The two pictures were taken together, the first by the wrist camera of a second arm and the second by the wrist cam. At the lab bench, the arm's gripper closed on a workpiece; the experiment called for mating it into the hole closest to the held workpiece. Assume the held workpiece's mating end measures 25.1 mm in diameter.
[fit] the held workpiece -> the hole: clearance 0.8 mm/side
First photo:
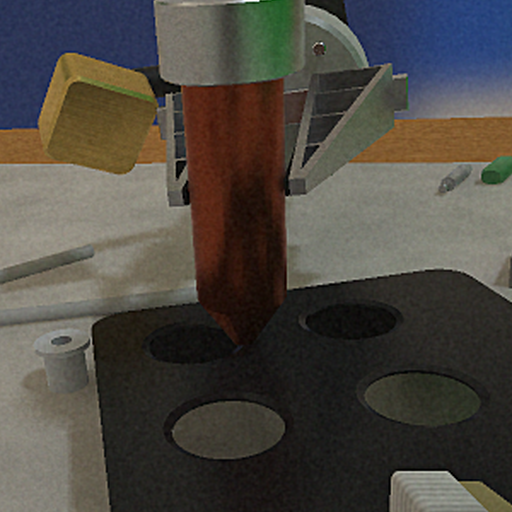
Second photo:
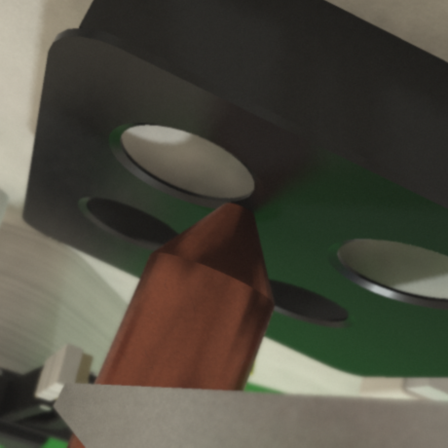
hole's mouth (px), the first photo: [193, 340]
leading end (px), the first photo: [243, 339]
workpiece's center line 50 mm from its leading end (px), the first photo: [236, 172]
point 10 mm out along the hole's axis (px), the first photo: [190, 309]
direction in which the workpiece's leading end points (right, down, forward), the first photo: [0.08, 0.88, 0.47]
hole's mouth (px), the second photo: [184, 169]
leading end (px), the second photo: [239, 210]
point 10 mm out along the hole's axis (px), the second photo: [164, 216]
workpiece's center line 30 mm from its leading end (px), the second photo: [180, 356]
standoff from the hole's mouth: 0.5 mm
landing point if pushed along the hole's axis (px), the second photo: [239, 208]
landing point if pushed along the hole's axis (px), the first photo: [244, 341]
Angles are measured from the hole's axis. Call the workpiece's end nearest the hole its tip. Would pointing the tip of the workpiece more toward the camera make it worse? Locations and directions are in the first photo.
No
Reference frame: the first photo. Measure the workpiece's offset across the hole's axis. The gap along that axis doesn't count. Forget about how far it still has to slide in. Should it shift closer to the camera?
No
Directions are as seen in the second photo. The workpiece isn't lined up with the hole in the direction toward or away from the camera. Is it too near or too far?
Too far
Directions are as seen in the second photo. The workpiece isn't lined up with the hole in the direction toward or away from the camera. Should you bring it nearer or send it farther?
Nearer
